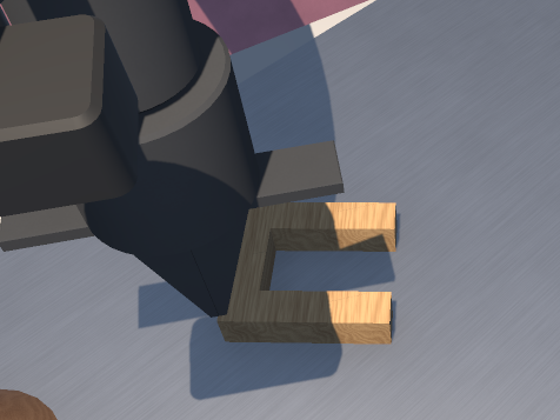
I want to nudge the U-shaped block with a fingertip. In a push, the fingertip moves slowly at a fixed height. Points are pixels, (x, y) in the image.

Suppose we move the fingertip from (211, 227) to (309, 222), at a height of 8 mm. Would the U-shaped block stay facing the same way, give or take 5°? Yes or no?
No
